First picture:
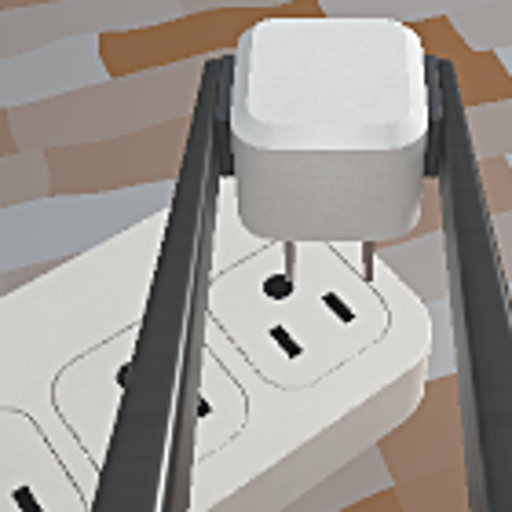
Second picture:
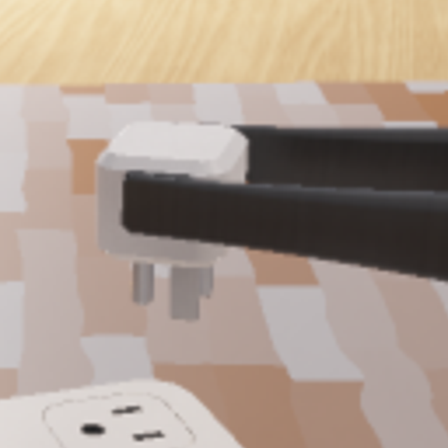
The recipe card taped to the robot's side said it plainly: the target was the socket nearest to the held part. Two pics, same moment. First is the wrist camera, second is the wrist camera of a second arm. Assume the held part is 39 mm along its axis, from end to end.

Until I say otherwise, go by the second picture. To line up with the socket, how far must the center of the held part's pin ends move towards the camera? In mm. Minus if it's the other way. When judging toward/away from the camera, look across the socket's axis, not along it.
3.7

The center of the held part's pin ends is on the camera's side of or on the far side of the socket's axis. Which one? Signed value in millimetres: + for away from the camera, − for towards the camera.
3.7
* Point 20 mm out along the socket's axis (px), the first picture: (295, 242)
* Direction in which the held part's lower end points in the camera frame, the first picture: [0.00, 0.73, 0.68]
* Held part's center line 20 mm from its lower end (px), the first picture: (329, 161)
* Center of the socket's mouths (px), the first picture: (296, 306)
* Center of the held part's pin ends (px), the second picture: (168, 304)
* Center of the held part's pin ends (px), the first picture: (329, 244)
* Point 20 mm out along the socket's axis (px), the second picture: (120, 350)
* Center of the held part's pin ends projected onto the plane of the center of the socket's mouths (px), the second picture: (160, 421)

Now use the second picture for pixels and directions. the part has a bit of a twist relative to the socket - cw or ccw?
cw

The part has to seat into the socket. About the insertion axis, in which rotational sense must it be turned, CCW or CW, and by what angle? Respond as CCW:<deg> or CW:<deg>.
CCW:38
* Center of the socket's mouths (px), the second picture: (116, 426)
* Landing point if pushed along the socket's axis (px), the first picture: (326, 345)
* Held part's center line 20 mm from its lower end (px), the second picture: (170, 223)

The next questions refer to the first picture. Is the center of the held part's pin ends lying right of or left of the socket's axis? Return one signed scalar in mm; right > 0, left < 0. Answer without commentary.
5.8
